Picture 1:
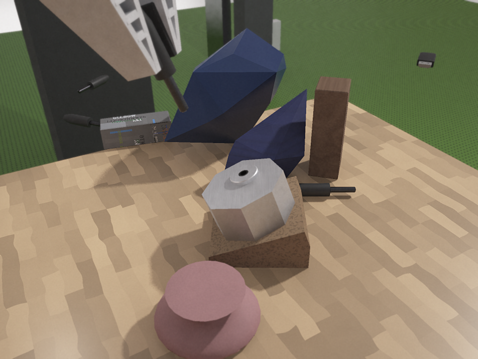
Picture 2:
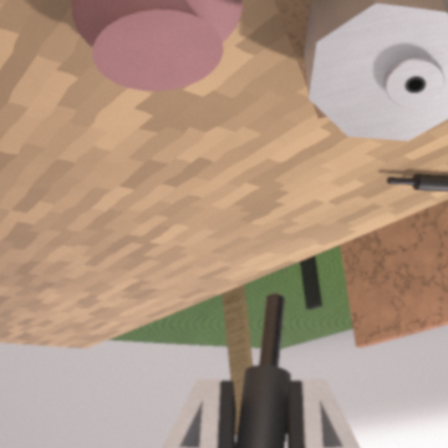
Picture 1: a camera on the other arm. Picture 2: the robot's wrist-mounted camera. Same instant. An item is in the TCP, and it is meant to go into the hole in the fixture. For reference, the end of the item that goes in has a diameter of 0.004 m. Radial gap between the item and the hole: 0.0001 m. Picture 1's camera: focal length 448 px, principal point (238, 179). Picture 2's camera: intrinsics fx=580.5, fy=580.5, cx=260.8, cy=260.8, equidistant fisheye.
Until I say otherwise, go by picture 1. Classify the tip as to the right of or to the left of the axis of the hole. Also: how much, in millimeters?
13.8 mm left
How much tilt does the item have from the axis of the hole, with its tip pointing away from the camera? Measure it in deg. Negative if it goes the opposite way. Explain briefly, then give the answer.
Tip at (184, 110)
10 mm back along its center line: (174, 90)
If it were straight, that would be at (175, 89)
The difference has a component of 0.7 px nearer to the camera
At about 0.71 px/mm, that's 0.7 / 0.71 = 1.0 mm
Its tail end leans asin(1.0 / 10) = 6° that way, so its tip points further from the camera
Final answer: 6
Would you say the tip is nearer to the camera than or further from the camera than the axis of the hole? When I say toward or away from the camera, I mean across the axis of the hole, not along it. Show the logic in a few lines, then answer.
Picture 1: tip at (184, 110), hole at (243, 173)
Picture 2: tip at (275, 296), hole at (415, 84)
Let g be the gap along the axis, d the offset away from picture 1's camera, and s the offset to the right in picture 1
s ≈ -13.8 mm
In picture 1 it looks 34.9 mm out along the axis: 0.87 g + 0.49 d + 0.02 s = 34.9
In picture 2 it looks -39.8 mm across the axis (right is positive): 0.99 d + 0.16 s = -39.8
Solving: g = 61.8 mm, d = -38.0 mm
Final answer: nearer
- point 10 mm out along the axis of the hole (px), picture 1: (237, 159)
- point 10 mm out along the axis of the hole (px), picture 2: (422, 107)
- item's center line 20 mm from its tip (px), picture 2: (267, 383)
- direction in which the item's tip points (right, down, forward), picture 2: [0.10, -0.82, 0.57]
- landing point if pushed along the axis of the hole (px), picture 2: (272, 108)
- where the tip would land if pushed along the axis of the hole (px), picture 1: (235, 217)
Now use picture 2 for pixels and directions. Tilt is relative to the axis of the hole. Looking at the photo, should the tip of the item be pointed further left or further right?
It should be pointed further left.
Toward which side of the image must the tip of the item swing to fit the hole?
Left
